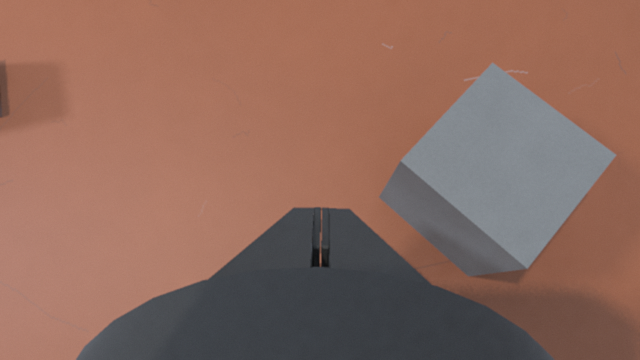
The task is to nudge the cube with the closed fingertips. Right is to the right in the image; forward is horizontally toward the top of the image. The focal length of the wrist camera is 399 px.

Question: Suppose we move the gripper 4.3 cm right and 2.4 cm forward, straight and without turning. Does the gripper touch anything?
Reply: Yes
